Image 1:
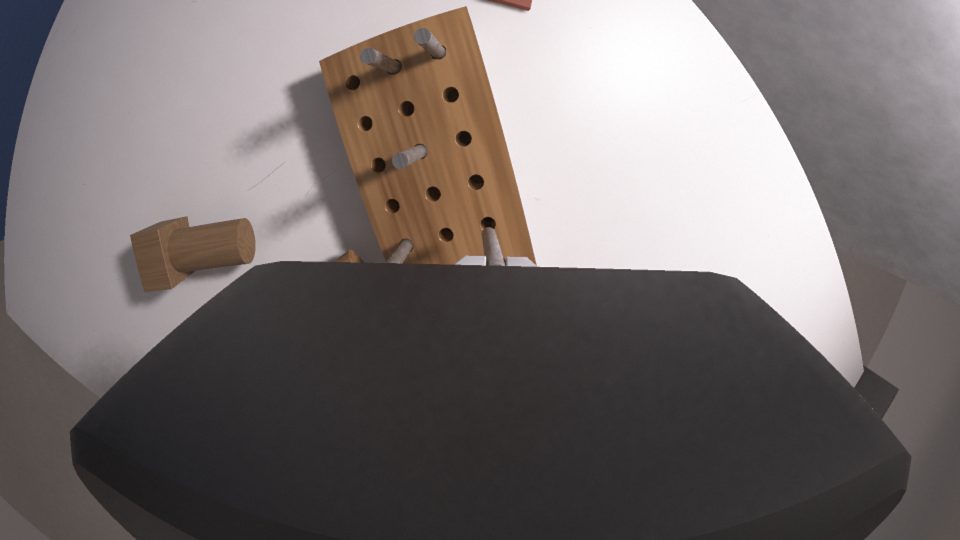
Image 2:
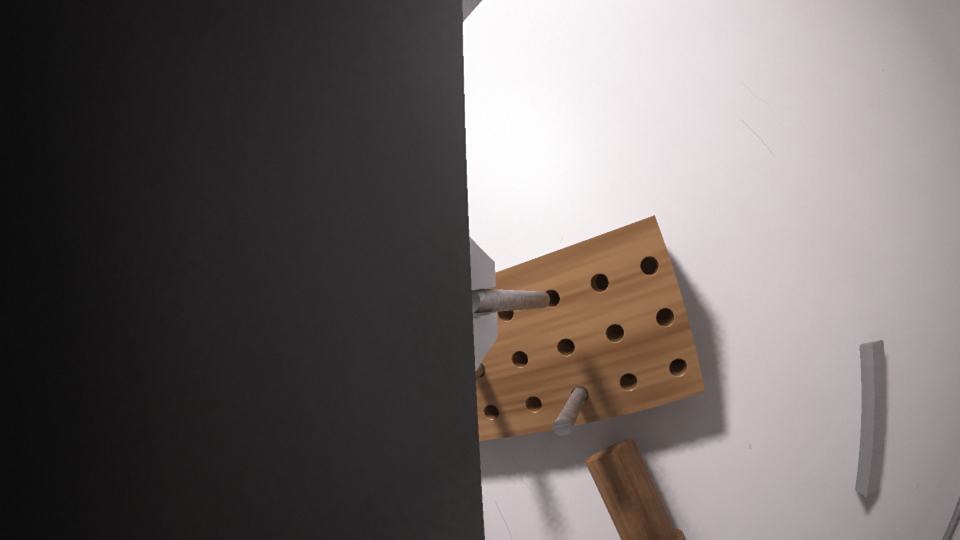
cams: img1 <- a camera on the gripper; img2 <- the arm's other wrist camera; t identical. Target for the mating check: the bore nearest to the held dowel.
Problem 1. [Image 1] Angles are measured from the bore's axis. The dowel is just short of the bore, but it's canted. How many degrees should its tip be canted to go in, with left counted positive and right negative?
-4°
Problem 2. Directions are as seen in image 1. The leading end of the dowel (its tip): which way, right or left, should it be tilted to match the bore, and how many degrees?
Right, 4°
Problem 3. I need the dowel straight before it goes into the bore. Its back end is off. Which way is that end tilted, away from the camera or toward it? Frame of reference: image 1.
Toward the camera.
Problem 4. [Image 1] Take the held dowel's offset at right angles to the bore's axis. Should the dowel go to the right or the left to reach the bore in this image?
The left
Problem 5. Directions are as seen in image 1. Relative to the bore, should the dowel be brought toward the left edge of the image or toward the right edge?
It should be brought toward the left edge.
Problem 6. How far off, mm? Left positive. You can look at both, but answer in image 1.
-0.8 mm
